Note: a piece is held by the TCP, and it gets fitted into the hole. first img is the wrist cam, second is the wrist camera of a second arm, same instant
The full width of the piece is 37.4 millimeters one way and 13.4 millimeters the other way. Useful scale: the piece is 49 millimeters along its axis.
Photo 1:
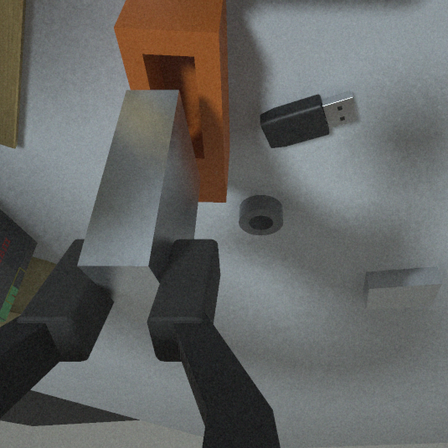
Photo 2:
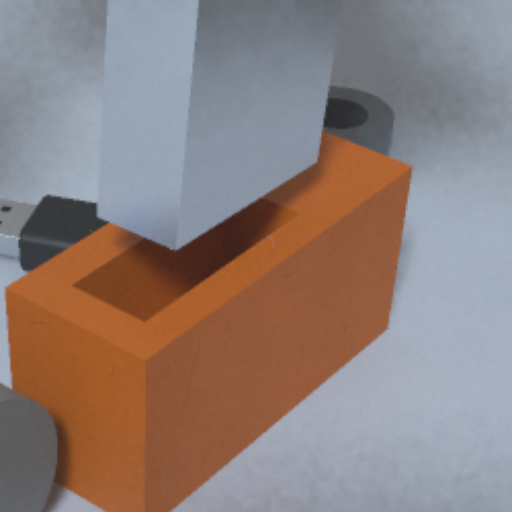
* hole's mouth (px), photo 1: (177, 113)
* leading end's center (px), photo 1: (168, 141)
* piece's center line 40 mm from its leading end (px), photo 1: (147, 263)
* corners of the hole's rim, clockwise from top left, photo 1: (142, 54), (194, 56), (204, 158), (165, 157)
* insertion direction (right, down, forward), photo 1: [-0.01, -0.82, 0.58]
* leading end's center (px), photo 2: (212, 188)
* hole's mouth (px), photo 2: (189, 248)
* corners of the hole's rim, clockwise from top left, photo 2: (71, 285), (229, 183), (299, 213), (144, 322)
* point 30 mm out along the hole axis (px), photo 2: (196, 58)
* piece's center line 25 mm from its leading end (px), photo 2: (230, 18)
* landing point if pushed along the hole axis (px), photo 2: (209, 245)
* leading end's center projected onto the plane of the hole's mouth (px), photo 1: (173, 120)

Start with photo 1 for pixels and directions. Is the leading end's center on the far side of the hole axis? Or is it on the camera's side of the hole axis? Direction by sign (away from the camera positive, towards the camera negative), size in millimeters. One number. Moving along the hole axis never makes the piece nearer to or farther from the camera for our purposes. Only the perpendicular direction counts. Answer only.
3.0

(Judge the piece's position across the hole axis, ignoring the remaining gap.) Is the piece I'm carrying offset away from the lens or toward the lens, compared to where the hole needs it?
It's offset away from the lens.

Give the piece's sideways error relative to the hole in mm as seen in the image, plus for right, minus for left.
-0.9 mm

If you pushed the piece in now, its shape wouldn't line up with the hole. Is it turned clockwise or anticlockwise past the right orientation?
It's turned anticlockwise past it.

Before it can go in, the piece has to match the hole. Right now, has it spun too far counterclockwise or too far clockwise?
counterclockwise

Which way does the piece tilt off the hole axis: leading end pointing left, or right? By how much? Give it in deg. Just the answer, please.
left, 1°

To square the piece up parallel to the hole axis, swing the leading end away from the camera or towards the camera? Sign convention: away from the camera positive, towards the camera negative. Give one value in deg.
5

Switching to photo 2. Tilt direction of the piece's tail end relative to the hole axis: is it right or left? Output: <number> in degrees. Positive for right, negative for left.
3

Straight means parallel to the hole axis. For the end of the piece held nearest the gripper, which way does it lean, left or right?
right

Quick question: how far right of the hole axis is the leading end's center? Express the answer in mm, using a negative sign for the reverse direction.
2.9

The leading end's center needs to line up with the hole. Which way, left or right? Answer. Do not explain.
left
